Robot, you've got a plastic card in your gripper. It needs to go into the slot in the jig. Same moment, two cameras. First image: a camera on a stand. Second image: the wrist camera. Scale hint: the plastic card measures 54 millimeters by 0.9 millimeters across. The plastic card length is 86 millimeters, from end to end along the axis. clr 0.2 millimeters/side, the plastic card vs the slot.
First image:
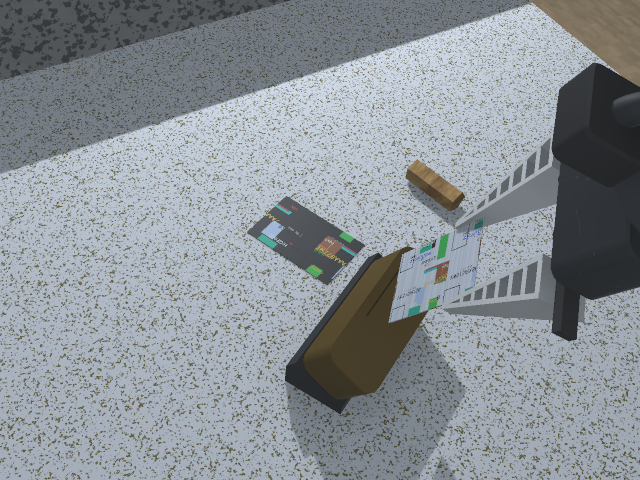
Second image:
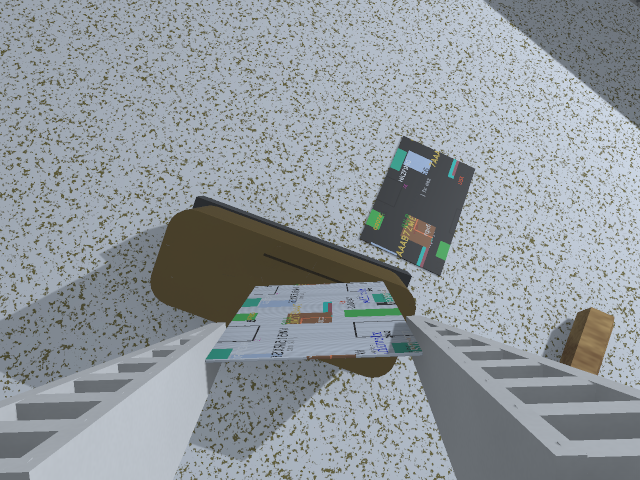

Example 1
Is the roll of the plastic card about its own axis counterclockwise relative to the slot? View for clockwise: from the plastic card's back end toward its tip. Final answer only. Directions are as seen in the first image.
yes

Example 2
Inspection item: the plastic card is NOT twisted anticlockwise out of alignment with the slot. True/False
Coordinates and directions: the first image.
False
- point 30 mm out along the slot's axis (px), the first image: [410, 279]
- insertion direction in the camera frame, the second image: [0.01, -0.12, 0.99]

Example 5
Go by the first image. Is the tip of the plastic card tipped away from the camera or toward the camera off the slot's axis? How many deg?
away, 0.1°
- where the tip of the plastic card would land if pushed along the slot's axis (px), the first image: [387, 291]
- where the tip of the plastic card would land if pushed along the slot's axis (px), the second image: [319, 279]
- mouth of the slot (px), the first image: [385, 289]
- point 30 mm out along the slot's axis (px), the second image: [320, 290]
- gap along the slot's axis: 10.3 mm
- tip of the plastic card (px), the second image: [319, 284]
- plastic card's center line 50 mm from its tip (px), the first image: [441, 270]
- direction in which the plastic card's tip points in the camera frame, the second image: [0.01, -0.12, 0.99]
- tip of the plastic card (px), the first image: [395, 288]
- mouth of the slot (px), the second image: [321, 275]

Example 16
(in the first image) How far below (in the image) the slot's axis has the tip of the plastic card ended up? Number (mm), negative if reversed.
1.9

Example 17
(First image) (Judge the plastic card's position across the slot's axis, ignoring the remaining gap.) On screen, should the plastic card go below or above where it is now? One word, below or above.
above

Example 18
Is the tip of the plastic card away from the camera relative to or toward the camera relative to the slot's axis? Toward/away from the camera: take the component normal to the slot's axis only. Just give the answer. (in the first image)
away

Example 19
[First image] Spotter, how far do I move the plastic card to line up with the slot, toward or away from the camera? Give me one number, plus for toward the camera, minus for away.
+1.0 mm
